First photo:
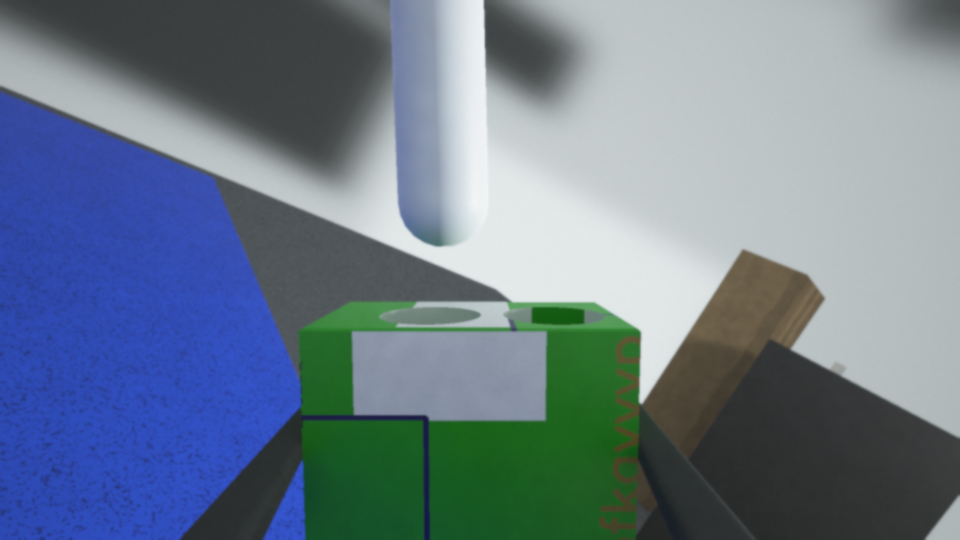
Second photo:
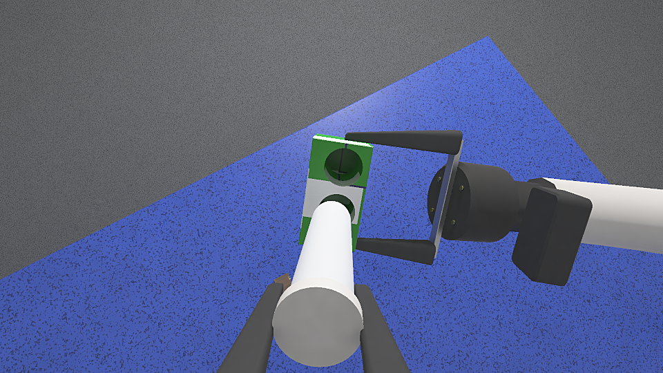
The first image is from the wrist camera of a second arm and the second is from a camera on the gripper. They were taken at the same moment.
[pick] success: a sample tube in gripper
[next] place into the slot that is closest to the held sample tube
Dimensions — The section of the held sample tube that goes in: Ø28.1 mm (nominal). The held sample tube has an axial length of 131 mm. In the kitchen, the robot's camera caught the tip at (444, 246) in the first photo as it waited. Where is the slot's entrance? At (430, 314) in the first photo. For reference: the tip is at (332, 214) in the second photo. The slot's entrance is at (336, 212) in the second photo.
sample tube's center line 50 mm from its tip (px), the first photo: (439, 84)
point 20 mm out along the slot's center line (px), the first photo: (430, 250)
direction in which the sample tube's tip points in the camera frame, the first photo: [0.03, 1.00, 0.06]
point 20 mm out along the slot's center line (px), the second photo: (336, 219)
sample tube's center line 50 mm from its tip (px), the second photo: (328, 240)
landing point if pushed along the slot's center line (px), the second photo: (332, 206)
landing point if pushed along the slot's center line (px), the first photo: (444, 312)
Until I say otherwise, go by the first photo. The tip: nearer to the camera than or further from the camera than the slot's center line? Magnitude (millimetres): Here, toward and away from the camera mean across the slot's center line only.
further, 3.5 mm
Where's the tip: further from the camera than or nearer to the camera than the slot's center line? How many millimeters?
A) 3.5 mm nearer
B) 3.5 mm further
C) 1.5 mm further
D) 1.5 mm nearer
B
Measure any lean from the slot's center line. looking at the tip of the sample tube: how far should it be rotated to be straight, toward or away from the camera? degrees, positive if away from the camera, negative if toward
+1.6°
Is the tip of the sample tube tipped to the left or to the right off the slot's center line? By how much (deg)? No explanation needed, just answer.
right, 1.4°
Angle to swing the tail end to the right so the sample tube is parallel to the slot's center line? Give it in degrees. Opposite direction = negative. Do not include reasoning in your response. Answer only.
1.4
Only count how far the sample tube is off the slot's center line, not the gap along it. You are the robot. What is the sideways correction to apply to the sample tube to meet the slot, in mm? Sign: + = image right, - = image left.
-4.4 mm
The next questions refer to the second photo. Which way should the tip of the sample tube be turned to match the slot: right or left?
Left
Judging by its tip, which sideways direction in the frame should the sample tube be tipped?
Left
